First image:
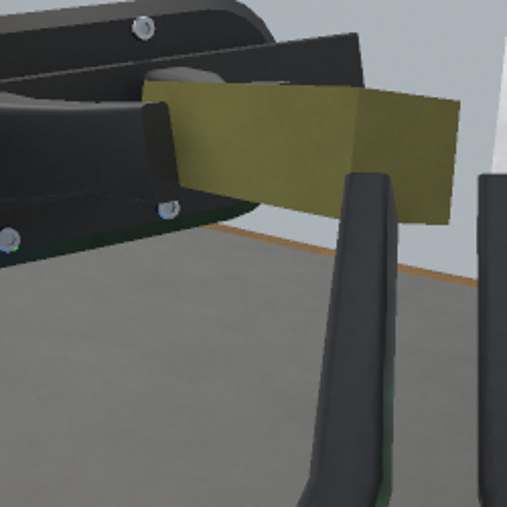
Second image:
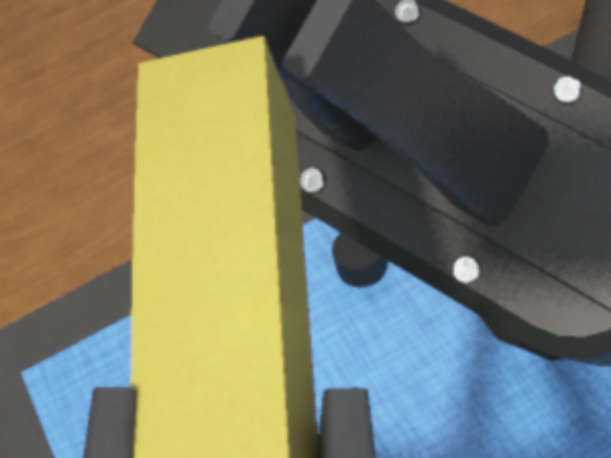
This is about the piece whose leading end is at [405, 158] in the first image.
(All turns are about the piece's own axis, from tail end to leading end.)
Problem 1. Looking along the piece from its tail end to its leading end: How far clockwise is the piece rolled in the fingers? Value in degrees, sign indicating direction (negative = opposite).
-14.4
